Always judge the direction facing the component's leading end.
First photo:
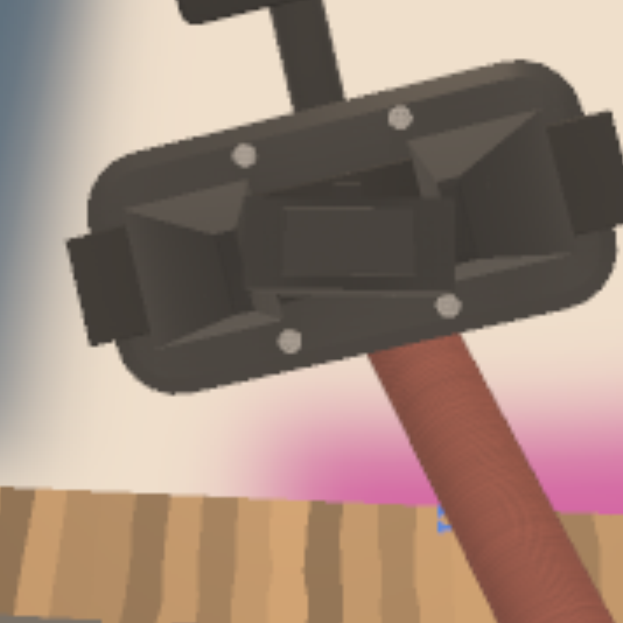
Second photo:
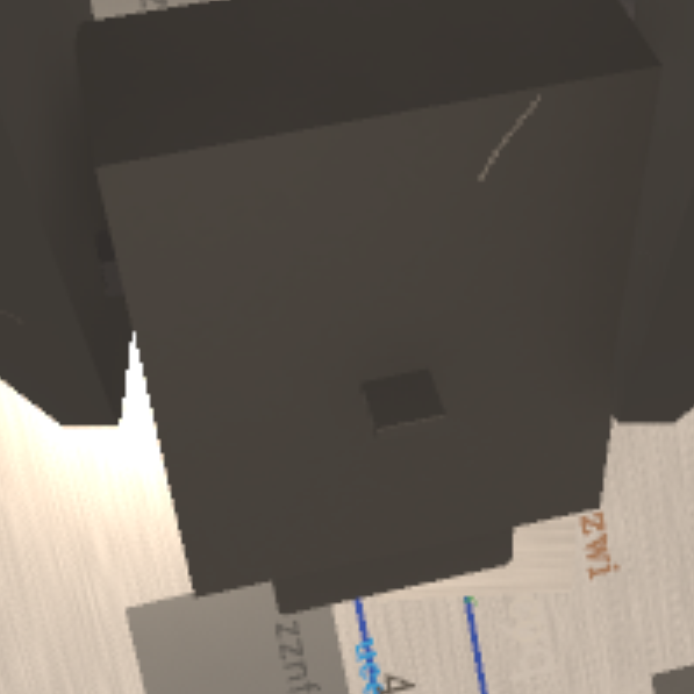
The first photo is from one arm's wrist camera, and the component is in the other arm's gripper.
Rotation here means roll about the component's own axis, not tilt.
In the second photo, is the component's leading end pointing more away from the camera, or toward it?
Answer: away
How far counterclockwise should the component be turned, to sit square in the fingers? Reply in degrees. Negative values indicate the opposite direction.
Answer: 14
